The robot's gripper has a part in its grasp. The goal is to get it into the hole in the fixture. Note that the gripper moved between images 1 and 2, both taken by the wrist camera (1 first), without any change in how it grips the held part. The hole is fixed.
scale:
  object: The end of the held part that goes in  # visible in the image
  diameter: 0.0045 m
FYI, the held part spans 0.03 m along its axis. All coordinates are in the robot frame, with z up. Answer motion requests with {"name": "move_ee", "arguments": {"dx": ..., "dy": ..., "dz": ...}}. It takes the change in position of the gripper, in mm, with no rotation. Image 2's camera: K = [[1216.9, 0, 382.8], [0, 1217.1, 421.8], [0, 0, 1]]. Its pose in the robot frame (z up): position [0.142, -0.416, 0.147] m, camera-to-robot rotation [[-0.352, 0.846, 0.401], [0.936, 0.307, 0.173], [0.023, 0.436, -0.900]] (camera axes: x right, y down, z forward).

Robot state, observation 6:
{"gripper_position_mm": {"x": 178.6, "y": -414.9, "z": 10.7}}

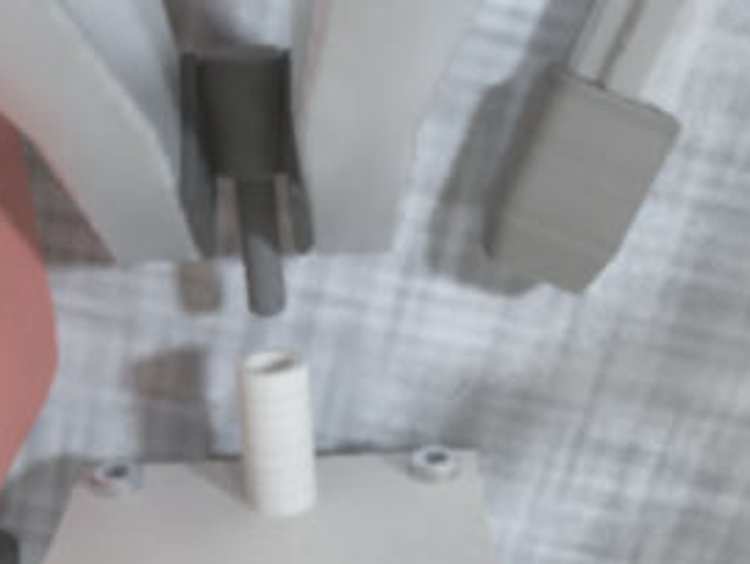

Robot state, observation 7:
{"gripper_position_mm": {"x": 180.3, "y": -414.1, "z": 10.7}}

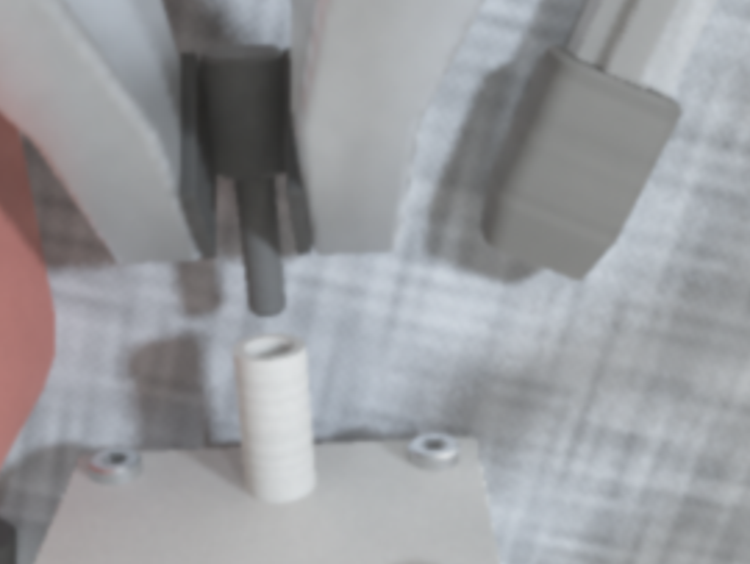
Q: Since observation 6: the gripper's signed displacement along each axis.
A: {"x": 1.7, "y": 0.8, "z": 0.0}
